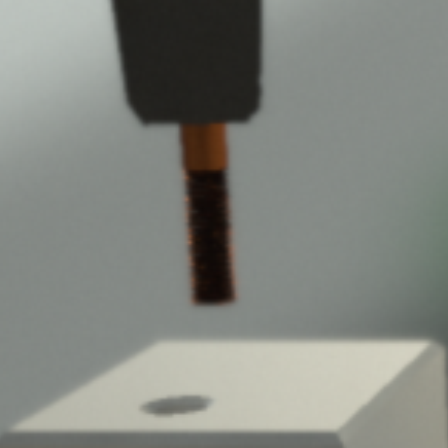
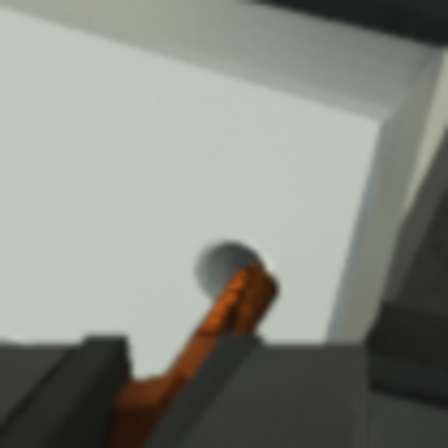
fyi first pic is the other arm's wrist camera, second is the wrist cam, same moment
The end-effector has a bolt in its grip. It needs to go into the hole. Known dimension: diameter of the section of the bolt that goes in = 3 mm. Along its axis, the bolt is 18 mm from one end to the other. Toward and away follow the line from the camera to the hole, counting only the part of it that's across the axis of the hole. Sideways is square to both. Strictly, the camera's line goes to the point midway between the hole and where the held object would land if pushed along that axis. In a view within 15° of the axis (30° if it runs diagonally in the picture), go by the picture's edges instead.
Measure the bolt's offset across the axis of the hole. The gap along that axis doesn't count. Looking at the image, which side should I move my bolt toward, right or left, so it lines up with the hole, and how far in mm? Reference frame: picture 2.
Left, 1.5 mm
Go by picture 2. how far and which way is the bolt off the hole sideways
1.5 mm right
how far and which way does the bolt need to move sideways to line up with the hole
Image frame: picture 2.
1.5 mm left
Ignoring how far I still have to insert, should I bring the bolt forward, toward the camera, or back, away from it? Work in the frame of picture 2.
I should bring it back.
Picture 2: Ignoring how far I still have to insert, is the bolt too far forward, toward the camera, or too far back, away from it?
It's too far forward.
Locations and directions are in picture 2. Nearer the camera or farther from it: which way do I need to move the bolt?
Farther from it.
